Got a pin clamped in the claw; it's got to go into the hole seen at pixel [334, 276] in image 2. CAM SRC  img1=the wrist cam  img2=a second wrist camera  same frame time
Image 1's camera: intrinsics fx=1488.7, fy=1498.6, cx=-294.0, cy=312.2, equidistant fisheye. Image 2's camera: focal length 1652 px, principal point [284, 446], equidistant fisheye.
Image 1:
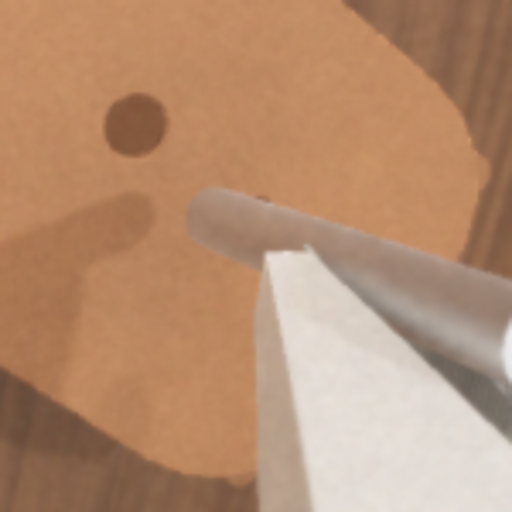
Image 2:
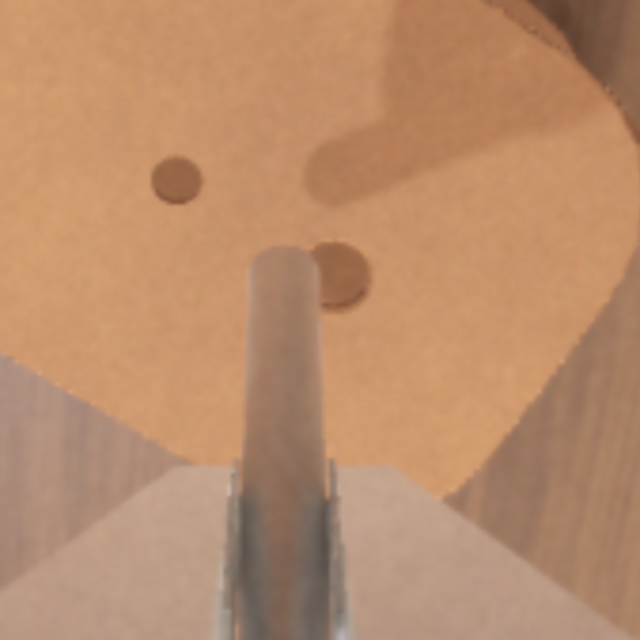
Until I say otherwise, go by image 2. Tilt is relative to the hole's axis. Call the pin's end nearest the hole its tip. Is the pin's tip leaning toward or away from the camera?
It's leaning toward the camera.

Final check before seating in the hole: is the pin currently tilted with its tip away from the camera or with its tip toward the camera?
It is tilted with its tip 12.6° toward the camera.

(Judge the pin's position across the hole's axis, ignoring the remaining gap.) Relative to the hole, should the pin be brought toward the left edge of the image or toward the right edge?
It should be brought toward the right edge.

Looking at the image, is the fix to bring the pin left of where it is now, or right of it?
The fix is to bring it right.

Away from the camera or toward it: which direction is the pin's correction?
Away from the camera.
